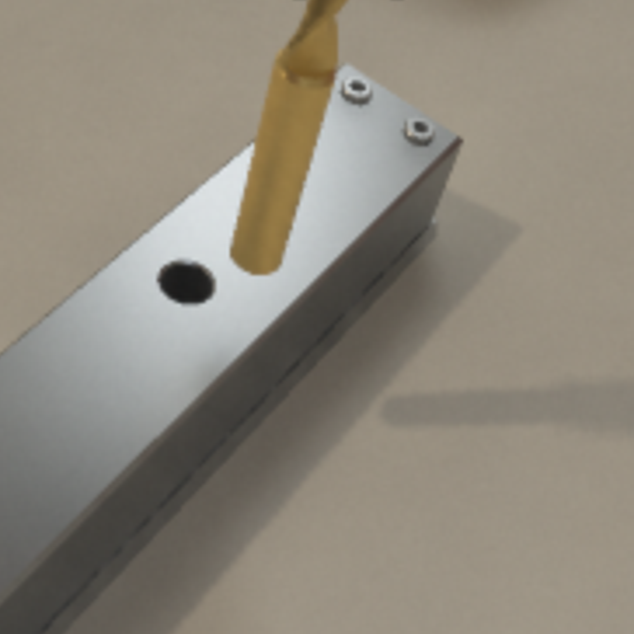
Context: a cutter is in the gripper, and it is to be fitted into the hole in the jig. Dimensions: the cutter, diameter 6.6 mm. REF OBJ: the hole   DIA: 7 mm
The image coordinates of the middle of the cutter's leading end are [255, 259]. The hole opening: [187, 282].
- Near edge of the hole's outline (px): [182, 302]
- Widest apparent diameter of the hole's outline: 54 px
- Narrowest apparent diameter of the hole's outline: 40 px
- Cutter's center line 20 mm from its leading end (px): [288, 131]
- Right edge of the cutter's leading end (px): [275, 264]
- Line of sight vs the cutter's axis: 45°
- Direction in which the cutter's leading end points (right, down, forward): [-0.25, 0.49, 0.83]

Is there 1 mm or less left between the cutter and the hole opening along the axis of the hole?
No
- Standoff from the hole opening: 10.3 mm
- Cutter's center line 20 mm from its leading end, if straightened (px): [283, 133]

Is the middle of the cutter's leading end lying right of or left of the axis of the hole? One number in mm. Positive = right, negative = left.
7.9

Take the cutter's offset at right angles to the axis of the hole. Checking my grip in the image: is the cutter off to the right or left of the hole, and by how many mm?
Right, 7.9 mm

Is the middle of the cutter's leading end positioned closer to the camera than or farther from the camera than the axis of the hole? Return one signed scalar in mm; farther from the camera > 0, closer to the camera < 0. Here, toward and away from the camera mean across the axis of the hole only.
-3.1

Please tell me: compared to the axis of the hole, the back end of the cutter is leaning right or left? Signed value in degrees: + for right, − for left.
2

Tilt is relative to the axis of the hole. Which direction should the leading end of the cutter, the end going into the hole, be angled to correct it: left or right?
right
